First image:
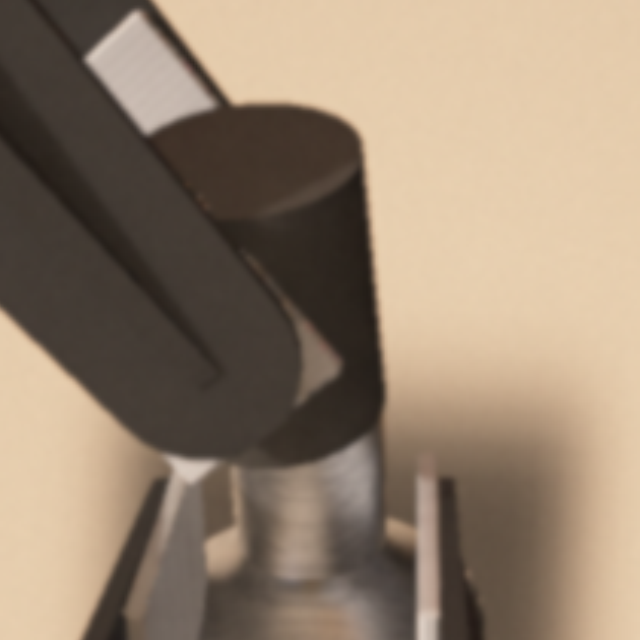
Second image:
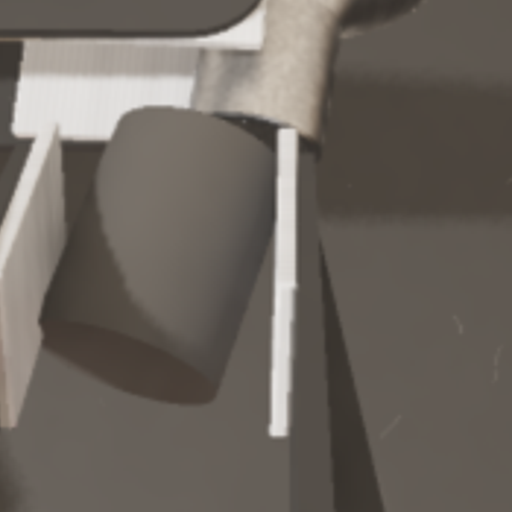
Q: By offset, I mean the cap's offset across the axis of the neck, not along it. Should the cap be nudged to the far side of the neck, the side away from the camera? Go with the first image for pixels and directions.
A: Yes
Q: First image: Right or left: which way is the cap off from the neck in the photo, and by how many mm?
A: Left, 2.7 mm
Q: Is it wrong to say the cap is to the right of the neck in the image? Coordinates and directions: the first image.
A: Yes
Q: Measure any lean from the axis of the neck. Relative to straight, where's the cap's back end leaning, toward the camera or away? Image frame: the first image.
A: It's leaning toward the camera.
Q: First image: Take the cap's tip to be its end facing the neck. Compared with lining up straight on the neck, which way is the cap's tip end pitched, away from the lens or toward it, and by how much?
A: Away from the lens, 7.6°
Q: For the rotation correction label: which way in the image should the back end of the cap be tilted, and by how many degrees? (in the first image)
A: Right, 4.2°
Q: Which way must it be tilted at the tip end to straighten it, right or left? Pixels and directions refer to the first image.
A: left
